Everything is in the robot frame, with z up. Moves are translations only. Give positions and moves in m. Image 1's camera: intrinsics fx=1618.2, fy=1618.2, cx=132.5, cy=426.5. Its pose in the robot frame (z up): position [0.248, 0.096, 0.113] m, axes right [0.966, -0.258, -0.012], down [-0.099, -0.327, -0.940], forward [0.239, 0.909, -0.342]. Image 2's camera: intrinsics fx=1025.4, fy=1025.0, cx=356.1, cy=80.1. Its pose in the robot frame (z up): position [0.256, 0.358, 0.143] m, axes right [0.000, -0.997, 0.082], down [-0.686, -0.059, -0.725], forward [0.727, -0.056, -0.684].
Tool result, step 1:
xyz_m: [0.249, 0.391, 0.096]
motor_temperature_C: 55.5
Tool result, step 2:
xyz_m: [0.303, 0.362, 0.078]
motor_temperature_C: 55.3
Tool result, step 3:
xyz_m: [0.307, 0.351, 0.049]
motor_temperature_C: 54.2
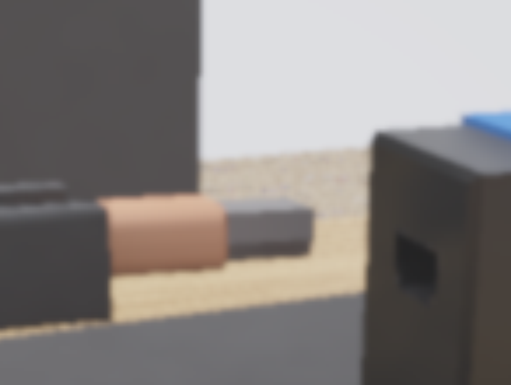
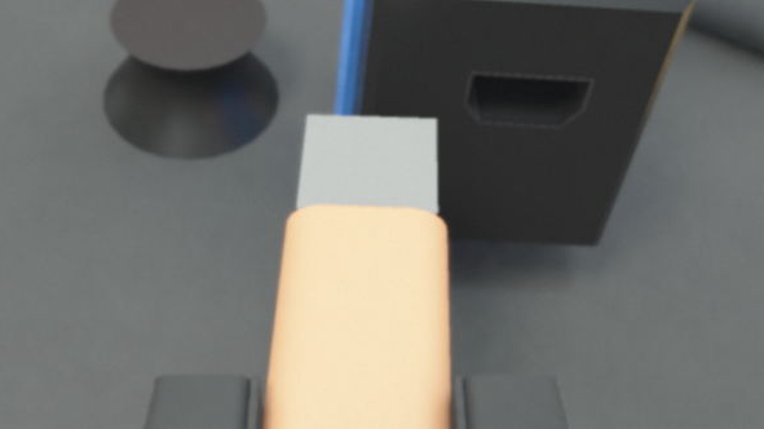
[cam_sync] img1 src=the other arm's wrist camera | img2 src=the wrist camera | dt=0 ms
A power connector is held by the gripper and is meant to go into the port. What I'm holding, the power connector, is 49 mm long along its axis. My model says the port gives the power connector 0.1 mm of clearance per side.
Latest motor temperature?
54.2 C
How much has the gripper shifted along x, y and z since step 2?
[0.004, -0.011, -0.029]
